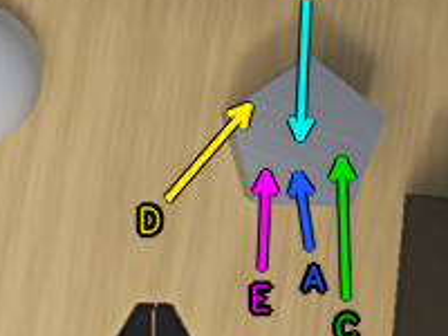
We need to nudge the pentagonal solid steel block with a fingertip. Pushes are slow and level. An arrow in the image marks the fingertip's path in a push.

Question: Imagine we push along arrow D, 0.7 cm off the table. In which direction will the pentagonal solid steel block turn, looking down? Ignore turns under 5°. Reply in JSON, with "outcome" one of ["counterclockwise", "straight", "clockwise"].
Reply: {"outcome": "clockwise"}
